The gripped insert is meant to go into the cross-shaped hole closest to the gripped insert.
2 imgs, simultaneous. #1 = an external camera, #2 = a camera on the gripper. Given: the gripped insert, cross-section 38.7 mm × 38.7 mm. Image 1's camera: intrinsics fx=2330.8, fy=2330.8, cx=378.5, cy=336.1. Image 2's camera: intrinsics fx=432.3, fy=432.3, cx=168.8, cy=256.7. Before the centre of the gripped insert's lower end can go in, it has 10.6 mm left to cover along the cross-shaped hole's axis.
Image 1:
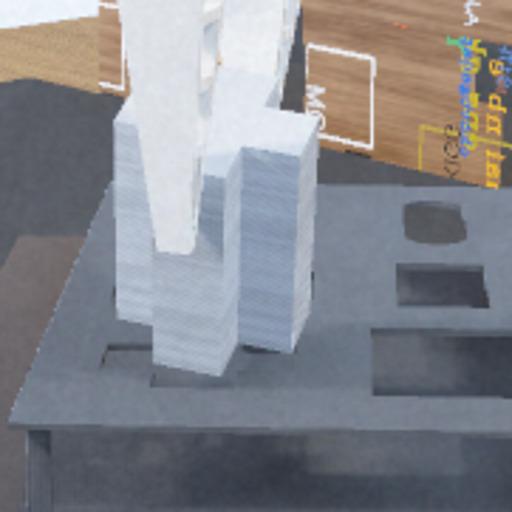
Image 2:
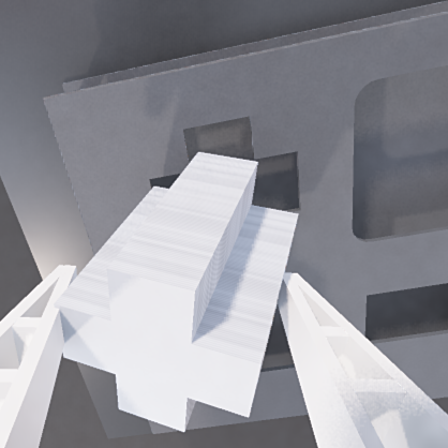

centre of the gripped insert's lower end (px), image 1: [213, 315]
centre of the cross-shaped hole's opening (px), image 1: [198, 357]
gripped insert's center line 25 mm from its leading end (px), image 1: [215, 220]
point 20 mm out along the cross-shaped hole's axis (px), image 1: [198, 268]
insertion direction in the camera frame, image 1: [-0.02, 0.95, 0.30]
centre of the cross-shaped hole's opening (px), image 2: [226, 195]
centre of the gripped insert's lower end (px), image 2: [220, 223]
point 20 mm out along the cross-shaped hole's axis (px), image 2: [235, 225]
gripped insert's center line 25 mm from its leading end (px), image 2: [192, 278]
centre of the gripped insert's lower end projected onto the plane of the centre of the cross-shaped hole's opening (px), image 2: [216, 207]
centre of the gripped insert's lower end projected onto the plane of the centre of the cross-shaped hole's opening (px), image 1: [213, 362]
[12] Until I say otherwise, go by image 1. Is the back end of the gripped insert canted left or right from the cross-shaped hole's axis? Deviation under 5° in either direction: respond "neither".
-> neither
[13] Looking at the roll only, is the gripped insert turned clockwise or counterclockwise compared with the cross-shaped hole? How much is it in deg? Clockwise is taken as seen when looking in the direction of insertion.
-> 14° clockwise
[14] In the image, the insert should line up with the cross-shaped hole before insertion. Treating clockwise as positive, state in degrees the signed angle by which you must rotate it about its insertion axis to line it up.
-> -14°
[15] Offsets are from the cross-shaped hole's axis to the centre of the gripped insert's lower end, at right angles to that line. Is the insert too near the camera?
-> Yes
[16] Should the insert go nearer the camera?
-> No
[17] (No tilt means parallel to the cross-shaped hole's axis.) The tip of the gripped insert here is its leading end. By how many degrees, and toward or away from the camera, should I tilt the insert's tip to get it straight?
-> 21 degrees, toward the camera.
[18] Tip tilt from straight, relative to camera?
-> 21° away from the camera.
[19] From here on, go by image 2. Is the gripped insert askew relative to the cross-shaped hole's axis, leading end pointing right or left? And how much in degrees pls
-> 21° right
